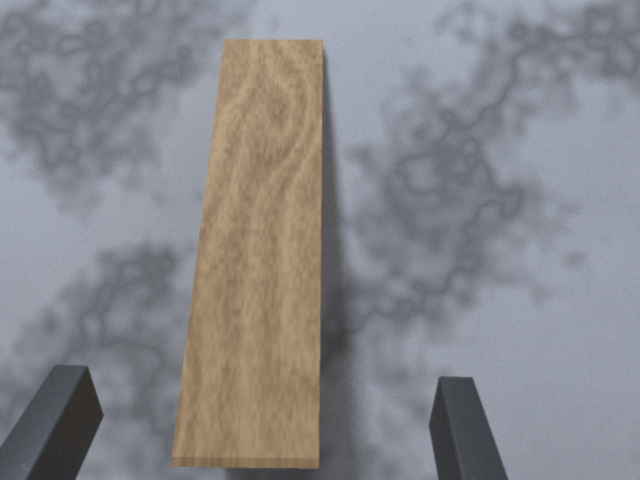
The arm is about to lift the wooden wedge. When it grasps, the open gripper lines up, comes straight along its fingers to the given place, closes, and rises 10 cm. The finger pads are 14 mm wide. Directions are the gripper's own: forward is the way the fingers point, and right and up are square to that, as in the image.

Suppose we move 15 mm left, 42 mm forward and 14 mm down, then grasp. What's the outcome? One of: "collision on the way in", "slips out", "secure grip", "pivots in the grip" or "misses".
secure grip

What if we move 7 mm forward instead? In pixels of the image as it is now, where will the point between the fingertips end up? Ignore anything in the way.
(268, 368)

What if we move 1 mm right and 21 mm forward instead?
(280, 317)

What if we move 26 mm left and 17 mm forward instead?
(151, 326)

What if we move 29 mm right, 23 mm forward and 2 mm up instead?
(410, 310)

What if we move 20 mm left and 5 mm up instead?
(151, 376)
